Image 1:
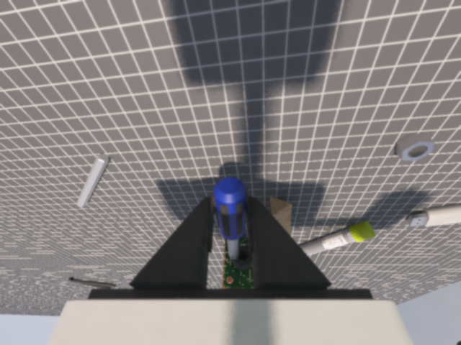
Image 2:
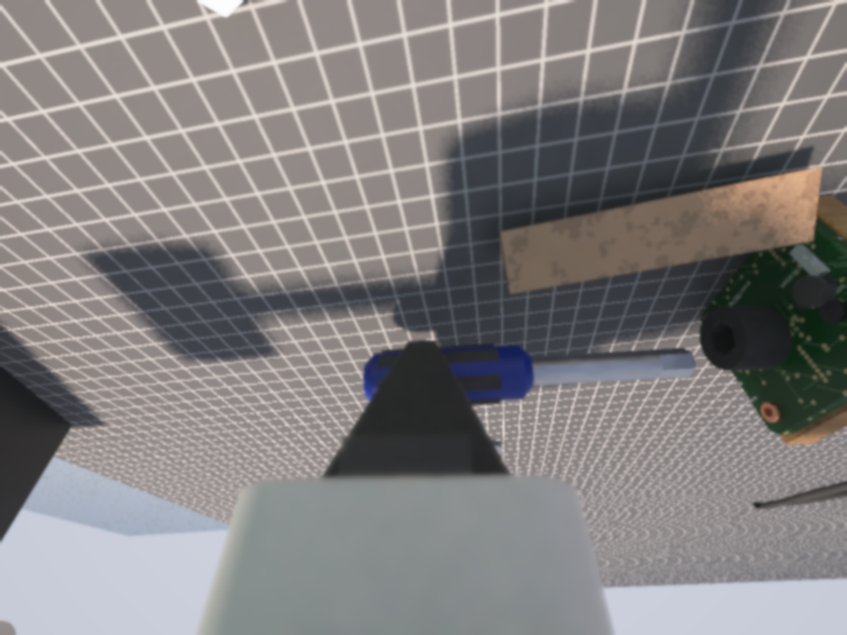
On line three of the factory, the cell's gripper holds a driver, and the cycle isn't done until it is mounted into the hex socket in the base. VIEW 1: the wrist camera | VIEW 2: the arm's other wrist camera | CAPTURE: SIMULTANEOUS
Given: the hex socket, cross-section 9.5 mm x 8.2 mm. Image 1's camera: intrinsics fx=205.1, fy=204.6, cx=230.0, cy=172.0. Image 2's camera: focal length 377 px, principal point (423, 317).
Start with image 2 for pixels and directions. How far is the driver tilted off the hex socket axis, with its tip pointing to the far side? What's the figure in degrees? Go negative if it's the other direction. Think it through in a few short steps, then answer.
Tip at (687, 362)
50 mm back along its center line: (518, 371)
If it were straight, that would be at (519, 368)
The difference has a component of 1.1 px to the far side
At about 0.77 px/mm, that's 1.1 / 0.77 = 1.4 mm
Its rear end leans asin(1.4 / 50) = 2° that way, so its tip points to the near side
So: -2
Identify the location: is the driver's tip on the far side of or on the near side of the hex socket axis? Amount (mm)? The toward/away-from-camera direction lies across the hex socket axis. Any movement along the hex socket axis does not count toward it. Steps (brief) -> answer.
Image 2: tip at (687, 362), hex socket at (720, 338)
Image 1: tip at (233, 255), hex socket at (242, 255)
Let g be the gap along the axis, d the offset away from image 2's camera, and s the offset downward in image 2
s ≈ 6.4 mm
In image 2 it looks 8.3 mm out along the axis: 0.8 g + 0.6 d - 0.02 s = 8.3
In image 1 it looks -7.6 mm across the axis (right is positive): -0.9 d - 0.44 s = -7.6
Solving: g = 6.5 mm, d = 5.3 mm
So: Far side, 5.3 mm
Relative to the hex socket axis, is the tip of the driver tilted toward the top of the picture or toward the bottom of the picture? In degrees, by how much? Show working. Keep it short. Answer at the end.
Tip at (687, 362)
50 mm back along its center line: (518, 371)
If it were straight, that would be at (519, 368)
The difference has a component of 3.4 px toward the bottom of the picture
At about 3.35 px/mm, that's 3.4 / 3.35 = 1.0 mm
Its rear end leans asin(1.0 / 50) = 1° that way, so its tip points toward the top of the picture
So: Up, 1 degree
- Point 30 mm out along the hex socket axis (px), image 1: (244, 241)
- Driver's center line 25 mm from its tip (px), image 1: (233, 243)
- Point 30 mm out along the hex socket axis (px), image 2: (615, 342)
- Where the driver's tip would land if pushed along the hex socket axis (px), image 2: (710, 361)
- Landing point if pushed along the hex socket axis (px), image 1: (233, 257)
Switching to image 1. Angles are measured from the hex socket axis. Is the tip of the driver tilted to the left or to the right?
The tip is tilted to the right.
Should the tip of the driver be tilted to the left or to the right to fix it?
The tip should be tilted to the left.
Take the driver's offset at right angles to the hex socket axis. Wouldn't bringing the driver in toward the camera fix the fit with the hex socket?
No
